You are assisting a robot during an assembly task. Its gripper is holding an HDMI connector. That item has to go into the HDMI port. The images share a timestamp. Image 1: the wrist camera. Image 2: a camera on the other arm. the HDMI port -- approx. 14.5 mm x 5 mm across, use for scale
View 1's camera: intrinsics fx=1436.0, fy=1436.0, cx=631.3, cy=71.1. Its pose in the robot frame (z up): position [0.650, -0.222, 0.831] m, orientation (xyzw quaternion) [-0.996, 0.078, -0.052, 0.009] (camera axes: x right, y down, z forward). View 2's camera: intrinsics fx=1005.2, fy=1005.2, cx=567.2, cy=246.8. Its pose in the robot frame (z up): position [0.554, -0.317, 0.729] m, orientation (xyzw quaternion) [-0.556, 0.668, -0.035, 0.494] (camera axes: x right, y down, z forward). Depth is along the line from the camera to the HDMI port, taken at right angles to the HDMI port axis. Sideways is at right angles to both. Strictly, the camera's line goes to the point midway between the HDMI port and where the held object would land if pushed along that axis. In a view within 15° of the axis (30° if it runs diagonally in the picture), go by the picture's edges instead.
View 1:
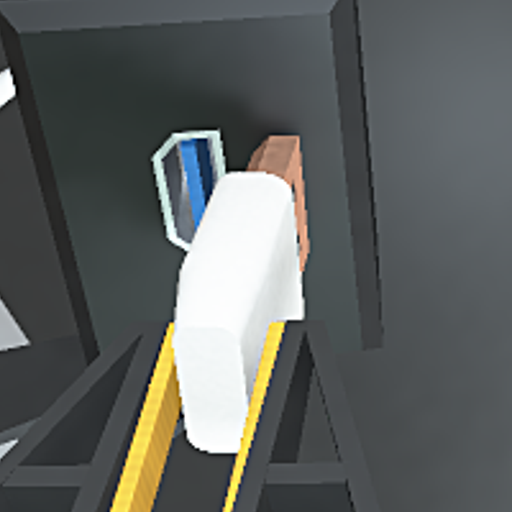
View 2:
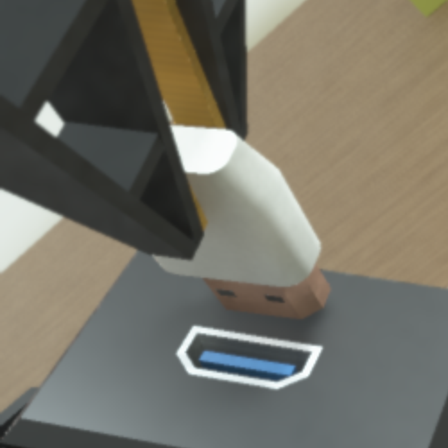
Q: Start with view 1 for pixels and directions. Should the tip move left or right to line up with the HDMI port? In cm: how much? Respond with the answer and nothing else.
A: Left, 0.82 cm

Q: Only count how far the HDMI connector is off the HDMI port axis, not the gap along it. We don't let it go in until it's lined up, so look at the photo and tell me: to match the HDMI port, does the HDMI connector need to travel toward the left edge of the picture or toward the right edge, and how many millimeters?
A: Toward the left edge, 8.2 mm

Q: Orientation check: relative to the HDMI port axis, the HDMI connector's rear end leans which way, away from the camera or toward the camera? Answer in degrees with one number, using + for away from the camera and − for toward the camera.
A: -3

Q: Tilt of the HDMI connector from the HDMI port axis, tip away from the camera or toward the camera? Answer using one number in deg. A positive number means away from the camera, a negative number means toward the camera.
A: 3

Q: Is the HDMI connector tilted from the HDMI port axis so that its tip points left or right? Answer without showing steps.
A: Right
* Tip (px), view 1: (281,192)
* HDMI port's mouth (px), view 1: (195,196)
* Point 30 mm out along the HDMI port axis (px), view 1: (171,435)
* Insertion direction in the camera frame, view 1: [-0.18, -0.59, 0.79]
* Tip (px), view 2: (271,299)
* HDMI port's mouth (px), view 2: (245,358)
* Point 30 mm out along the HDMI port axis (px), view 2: (166,156)
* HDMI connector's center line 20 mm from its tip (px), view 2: (199,195)
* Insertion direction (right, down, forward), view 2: [0.01, 0.70, 0.71]
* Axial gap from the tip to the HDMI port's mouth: 0.09 cm
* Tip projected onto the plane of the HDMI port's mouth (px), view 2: (272,304)
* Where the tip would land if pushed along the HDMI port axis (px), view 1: (281,186)

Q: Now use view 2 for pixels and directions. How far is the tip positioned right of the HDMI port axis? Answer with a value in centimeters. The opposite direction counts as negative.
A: 0.49

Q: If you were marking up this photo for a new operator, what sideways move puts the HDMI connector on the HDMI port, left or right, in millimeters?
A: Left, 4.9 mm

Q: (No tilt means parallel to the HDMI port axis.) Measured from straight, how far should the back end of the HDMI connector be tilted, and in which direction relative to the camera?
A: 5°, away from the camera

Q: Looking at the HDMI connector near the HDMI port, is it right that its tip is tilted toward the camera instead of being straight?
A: No
